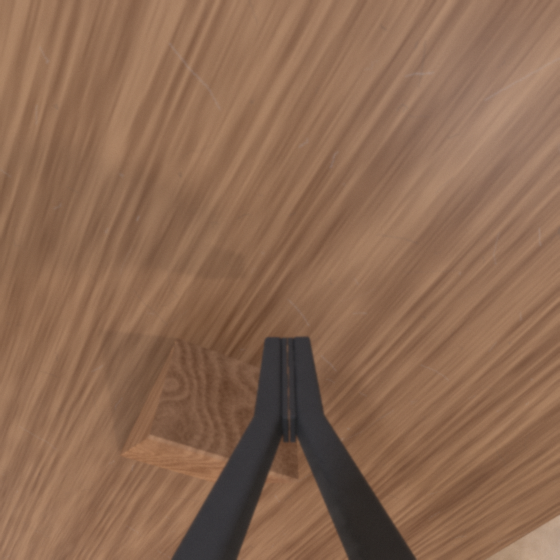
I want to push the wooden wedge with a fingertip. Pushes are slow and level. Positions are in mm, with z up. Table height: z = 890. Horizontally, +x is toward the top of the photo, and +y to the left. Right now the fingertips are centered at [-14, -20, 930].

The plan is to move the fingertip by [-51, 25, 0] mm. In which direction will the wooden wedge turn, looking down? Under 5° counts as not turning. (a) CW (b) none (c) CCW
b

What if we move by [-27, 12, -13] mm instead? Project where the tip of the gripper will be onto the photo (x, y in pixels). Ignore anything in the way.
[252, 382]

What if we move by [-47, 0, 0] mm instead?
[286, 446]
